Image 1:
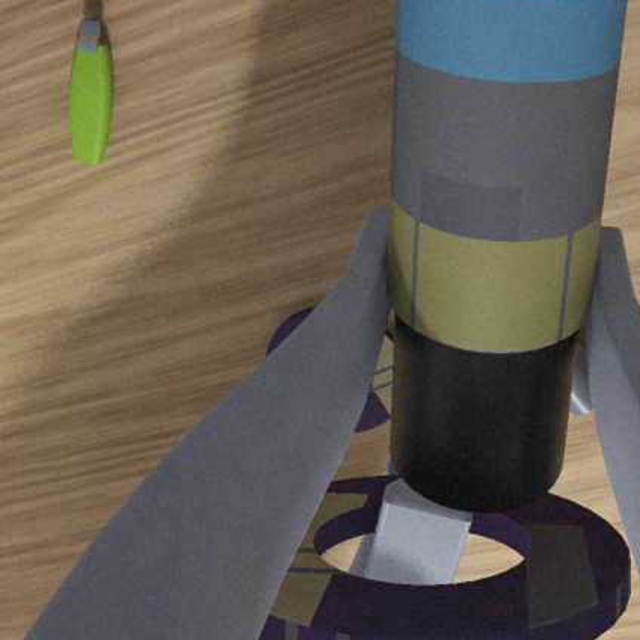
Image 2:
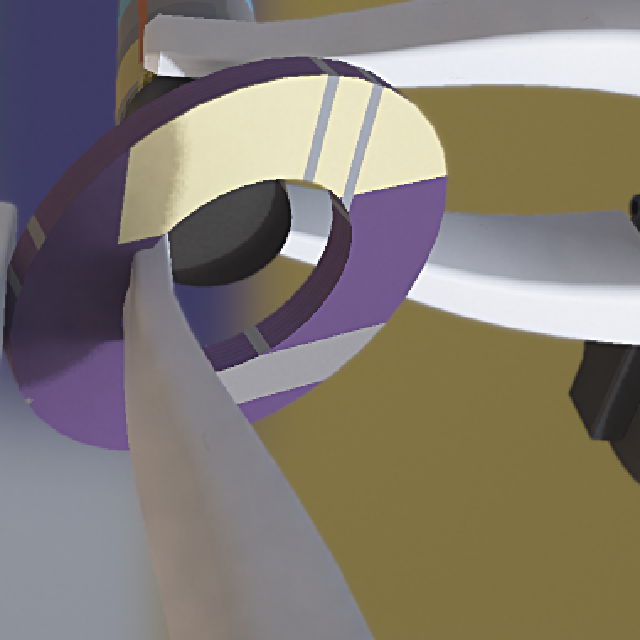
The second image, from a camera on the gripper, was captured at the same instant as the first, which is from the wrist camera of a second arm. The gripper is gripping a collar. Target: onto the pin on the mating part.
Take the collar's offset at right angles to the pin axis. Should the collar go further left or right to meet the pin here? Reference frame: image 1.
right

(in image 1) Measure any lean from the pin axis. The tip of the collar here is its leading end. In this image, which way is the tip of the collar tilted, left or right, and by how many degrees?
Left, 3 degrees

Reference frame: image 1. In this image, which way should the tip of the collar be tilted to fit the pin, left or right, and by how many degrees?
Right, 3 degrees

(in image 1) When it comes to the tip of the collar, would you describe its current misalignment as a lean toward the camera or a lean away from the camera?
Away

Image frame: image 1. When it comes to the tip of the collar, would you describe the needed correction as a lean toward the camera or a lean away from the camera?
Toward

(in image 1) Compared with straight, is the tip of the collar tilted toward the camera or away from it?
The tip is tilted 25° away from the camera.
